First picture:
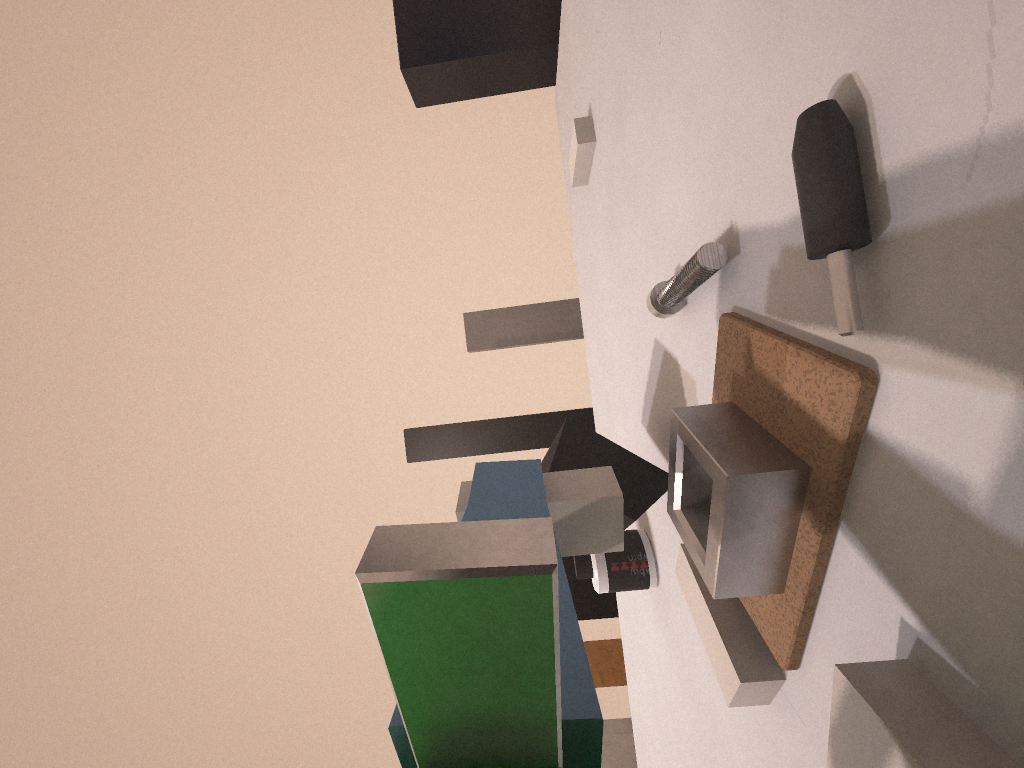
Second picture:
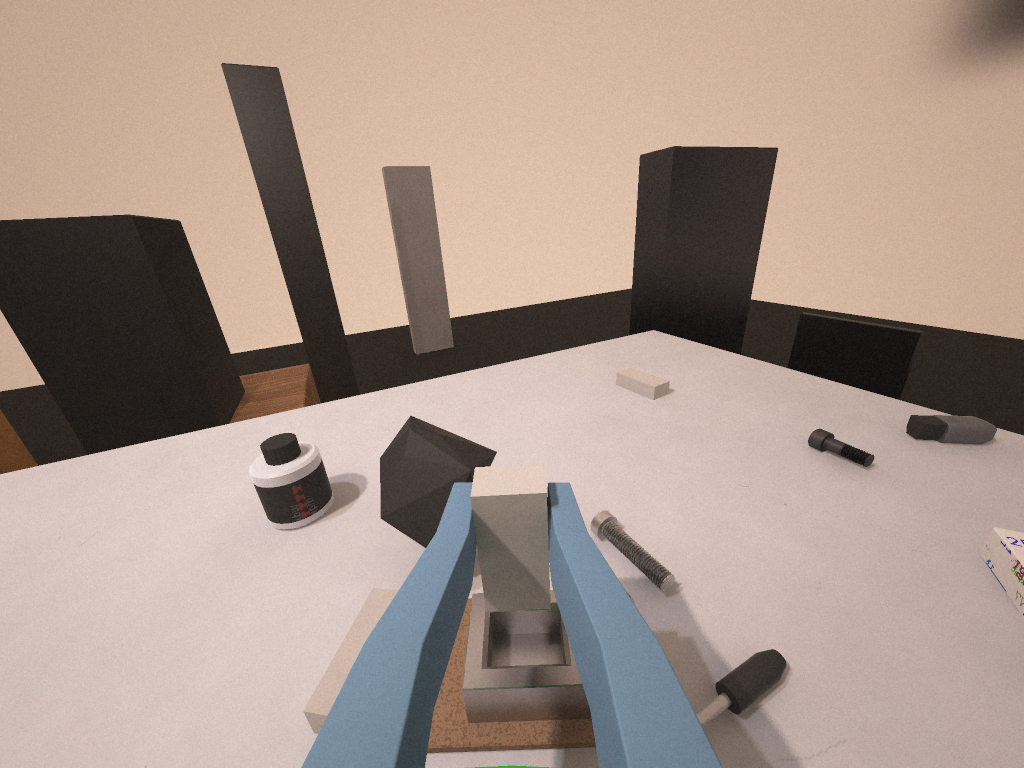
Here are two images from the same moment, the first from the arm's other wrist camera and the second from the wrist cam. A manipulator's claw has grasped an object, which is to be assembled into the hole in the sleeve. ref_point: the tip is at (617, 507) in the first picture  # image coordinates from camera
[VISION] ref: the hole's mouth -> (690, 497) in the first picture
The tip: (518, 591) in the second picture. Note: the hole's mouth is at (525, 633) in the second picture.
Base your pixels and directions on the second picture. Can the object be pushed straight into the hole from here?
Yes. It's lined up and straight, so slide it straight in.
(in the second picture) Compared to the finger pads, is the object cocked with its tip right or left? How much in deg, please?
right, 3.7 deg
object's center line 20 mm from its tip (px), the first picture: (557, 513)
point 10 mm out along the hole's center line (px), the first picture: (659, 500)
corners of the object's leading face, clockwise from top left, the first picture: (611, 465), (623, 495), (624, 551), (612, 518)
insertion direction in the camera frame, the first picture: [0.99, -0.12, -0.06]
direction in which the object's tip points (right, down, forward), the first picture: [0.99, -0.12, -0.05]
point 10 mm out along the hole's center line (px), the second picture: (523, 616)
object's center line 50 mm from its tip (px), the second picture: (509, 482)
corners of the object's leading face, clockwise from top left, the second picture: (488, 575), (547, 572), (550, 608), (486, 611)
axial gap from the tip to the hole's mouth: 23.5 mm
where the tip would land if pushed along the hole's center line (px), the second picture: (521, 632)
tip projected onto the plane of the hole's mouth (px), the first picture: (689, 500)
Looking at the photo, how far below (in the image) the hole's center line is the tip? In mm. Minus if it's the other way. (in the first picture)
0.9
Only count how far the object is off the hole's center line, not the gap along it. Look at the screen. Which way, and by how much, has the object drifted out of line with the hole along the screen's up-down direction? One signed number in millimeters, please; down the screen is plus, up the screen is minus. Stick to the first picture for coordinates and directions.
+0.9 mm
